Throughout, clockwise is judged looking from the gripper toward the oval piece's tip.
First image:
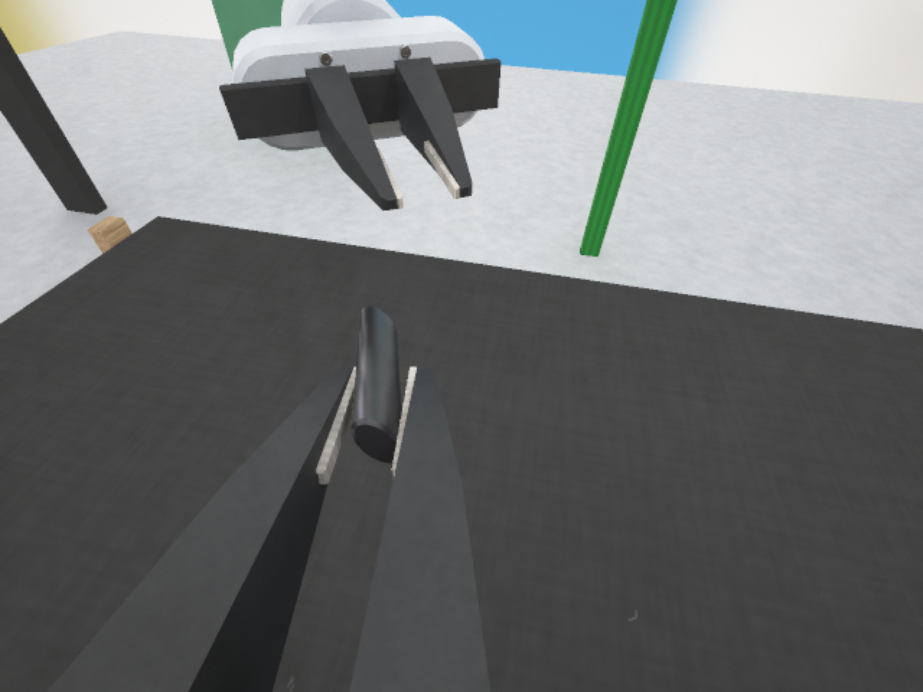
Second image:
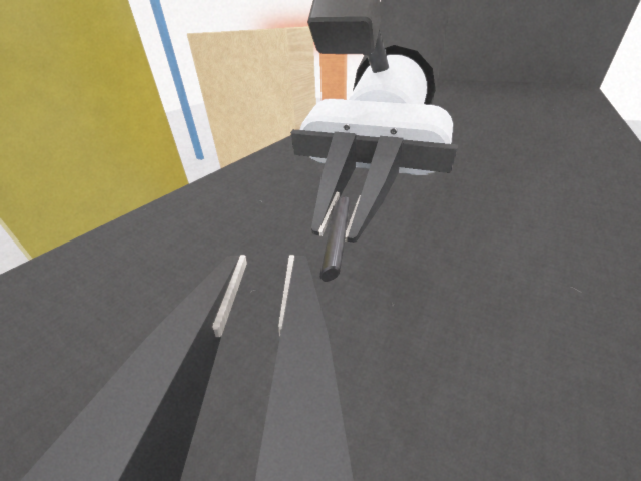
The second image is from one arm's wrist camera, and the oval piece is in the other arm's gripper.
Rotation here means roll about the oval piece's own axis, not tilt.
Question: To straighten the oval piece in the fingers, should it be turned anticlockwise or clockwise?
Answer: clockwise

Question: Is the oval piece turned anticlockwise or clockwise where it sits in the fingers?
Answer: anticlockwise
